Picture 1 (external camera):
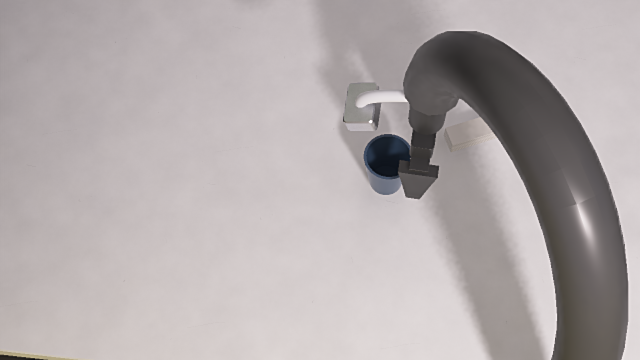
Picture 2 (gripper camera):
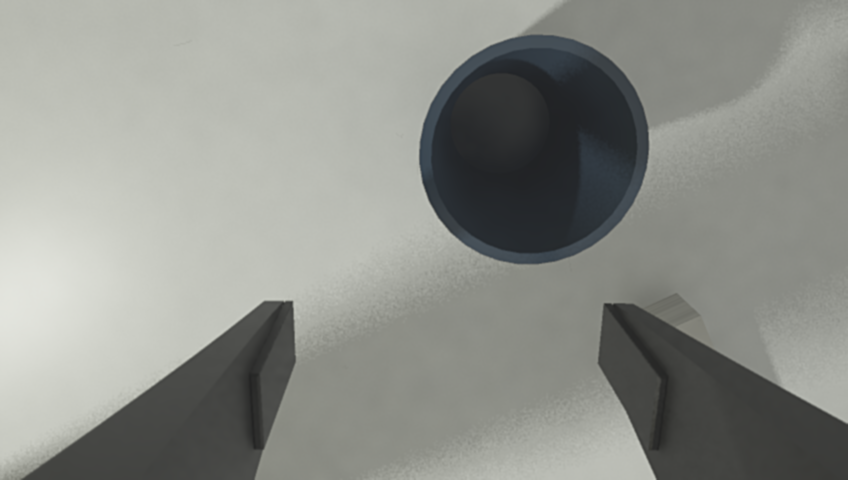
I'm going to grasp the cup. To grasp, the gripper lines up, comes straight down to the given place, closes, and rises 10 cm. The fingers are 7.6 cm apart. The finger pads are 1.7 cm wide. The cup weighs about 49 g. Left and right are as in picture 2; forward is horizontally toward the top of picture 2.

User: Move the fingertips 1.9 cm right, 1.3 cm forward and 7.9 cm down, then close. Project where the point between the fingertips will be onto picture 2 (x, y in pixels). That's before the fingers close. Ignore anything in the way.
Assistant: [488, 207]

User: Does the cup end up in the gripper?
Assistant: Yes.

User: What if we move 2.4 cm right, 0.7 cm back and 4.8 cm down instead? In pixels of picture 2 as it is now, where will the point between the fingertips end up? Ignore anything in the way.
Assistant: [513, 290]

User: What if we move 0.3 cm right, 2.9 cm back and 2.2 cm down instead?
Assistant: [453, 391]

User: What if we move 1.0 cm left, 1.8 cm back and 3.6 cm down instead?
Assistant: [410, 336]

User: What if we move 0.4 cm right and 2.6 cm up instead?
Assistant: [472, 383]

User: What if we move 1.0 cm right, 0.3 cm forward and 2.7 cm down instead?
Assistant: [476, 284]

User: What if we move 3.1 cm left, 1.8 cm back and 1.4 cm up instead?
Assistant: [320, 429]

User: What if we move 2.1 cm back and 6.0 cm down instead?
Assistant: [438, 316]

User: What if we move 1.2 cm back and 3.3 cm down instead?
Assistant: [442, 324]
